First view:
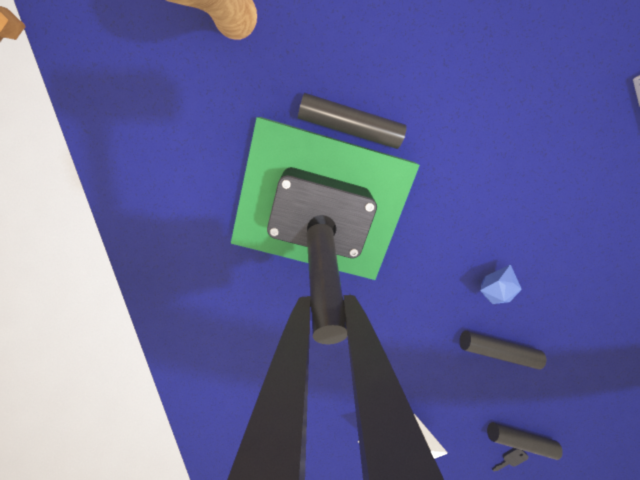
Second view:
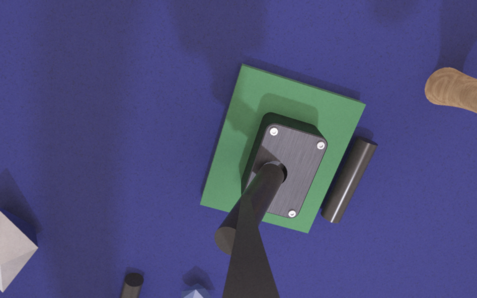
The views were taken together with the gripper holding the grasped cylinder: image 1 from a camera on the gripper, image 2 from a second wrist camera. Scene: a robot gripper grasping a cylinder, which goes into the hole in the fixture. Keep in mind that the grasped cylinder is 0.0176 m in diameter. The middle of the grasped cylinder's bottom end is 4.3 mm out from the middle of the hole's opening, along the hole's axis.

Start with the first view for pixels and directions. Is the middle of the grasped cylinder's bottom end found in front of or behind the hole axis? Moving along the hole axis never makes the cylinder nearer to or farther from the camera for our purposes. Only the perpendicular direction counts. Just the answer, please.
Behind
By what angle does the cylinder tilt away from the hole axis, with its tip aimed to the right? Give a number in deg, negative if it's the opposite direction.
-3.8
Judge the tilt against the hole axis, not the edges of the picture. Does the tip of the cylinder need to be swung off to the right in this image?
Yes.
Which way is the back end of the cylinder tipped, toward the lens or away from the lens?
Away from the lens
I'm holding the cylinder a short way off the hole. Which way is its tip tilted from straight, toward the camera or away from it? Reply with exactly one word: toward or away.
toward
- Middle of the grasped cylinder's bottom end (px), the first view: [319, 233]
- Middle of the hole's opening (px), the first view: [321, 229]
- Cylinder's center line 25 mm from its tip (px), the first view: [322, 262]
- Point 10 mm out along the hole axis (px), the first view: [321, 234]
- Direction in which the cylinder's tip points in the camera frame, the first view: [-0.07, -0.67, 0.74]
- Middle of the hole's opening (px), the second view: [273, 173]
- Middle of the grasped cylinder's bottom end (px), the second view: [271, 175]
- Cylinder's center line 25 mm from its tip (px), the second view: [260, 193]
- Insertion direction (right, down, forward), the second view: [0.00, -0.35, 0.94]
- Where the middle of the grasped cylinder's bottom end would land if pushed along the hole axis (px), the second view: [270, 172]
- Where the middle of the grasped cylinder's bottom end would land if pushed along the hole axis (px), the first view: [319, 231]
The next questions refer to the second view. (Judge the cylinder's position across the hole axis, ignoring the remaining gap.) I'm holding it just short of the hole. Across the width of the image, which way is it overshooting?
To the left.
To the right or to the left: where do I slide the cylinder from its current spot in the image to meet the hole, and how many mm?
To the right, 1.4 mm
